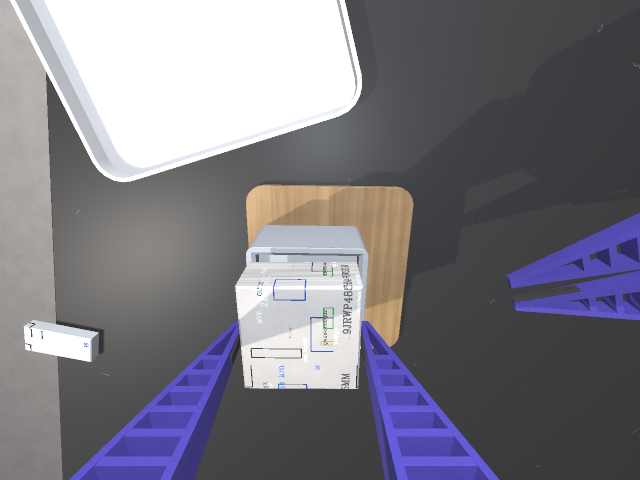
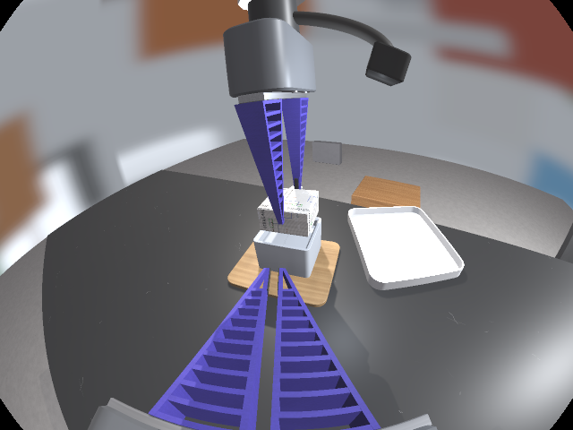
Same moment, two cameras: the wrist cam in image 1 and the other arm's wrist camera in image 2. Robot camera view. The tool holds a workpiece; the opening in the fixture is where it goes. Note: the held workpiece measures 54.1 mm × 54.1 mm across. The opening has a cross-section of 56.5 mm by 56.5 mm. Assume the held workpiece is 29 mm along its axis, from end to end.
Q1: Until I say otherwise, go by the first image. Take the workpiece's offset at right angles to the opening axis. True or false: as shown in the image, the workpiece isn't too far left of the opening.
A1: False
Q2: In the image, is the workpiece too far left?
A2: Yes
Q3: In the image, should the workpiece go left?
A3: No
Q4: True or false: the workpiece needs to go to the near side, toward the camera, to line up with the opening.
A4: False
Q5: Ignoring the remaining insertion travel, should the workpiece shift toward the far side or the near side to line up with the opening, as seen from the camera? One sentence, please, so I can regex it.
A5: It should shift toward the far side.
